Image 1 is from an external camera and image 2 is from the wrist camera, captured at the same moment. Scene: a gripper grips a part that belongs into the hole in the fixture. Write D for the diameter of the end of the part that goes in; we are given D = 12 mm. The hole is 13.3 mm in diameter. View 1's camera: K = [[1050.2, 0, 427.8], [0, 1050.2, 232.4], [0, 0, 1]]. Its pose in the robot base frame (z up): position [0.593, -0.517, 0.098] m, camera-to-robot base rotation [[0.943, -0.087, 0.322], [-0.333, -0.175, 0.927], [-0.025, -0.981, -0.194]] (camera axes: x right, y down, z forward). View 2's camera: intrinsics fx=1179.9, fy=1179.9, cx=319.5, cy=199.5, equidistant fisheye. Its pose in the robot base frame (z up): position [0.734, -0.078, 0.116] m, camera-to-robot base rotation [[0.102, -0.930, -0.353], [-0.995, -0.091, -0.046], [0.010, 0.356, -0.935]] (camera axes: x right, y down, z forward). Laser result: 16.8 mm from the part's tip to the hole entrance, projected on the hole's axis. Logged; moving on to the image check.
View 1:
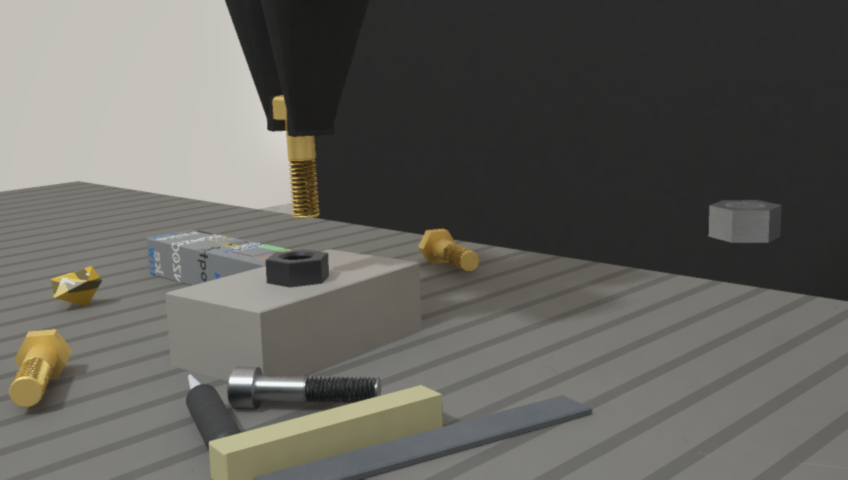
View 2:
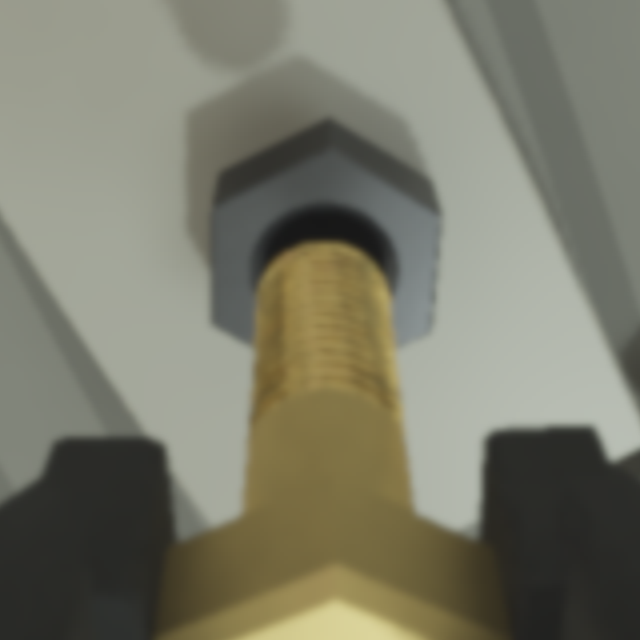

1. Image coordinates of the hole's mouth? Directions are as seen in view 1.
(297, 255)
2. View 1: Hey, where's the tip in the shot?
(305, 215)
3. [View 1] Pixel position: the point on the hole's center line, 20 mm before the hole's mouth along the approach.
(294, 209)
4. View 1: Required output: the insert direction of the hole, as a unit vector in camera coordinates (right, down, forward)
[0.02, 0.98, 0.19]
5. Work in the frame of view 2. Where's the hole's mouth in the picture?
(324, 272)
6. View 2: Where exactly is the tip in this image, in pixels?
(323, 299)
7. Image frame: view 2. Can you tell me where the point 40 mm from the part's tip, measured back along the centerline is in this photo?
(329, 596)
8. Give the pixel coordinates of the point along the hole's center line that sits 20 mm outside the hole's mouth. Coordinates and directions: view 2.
(327, 364)
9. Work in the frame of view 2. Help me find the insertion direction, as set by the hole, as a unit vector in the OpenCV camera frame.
[-0.01, -0.36, 0.93]
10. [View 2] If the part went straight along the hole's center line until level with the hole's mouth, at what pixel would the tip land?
(321, 229)
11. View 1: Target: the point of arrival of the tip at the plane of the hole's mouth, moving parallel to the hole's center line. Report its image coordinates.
(307, 254)
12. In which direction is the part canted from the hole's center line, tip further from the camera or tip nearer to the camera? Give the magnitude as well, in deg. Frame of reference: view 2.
nearer, 1°
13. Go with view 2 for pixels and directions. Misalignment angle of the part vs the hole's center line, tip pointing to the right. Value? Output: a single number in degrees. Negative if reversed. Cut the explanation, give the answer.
0
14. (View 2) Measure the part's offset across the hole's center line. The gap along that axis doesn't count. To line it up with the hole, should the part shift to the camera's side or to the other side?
the other side
